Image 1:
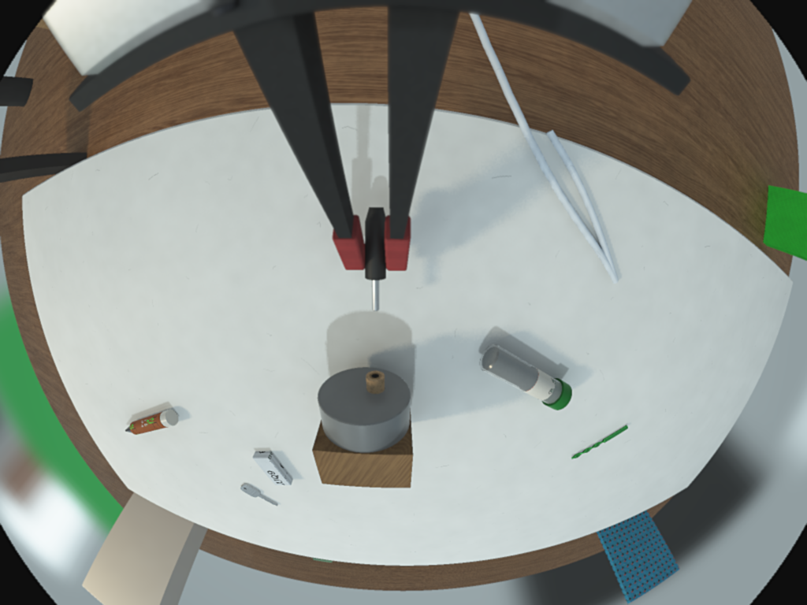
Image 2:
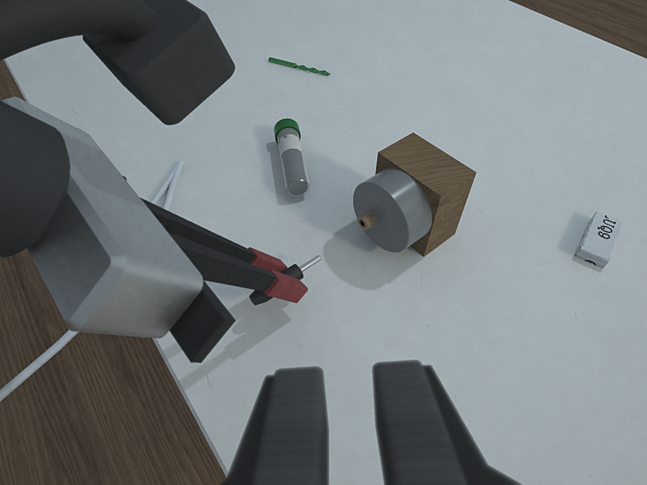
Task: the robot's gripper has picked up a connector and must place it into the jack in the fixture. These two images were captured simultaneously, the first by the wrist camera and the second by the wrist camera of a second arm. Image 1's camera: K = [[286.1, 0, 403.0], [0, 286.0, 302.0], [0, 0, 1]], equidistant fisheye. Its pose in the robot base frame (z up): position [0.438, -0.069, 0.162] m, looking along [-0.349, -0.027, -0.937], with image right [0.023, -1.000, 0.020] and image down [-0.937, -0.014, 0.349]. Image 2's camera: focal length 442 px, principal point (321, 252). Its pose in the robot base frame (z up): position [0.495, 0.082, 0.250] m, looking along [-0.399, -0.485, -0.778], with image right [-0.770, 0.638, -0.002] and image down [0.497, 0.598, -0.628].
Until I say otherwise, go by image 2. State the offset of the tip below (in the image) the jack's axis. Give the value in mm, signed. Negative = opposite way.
4
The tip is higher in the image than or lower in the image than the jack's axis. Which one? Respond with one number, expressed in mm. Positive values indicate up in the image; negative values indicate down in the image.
-4
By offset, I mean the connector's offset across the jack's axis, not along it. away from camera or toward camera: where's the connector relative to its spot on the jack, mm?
away from camera, 7 mm
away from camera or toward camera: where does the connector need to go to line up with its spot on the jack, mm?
toward camera, 7 mm
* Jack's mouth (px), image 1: (375, 375)
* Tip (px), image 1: (375, 310)
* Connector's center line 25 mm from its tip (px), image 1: (375, 264)
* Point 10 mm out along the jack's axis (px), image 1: (374, 360)
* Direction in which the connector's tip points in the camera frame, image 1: [-0.03, 0.94, 0.35]
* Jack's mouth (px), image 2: (362, 223)
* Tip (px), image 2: (320, 257)
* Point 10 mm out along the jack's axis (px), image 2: (351, 230)
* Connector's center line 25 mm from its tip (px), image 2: (289, 276)
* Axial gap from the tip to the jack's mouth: 37 mm
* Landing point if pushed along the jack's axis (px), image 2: (361, 230)
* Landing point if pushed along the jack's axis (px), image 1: (376, 368)
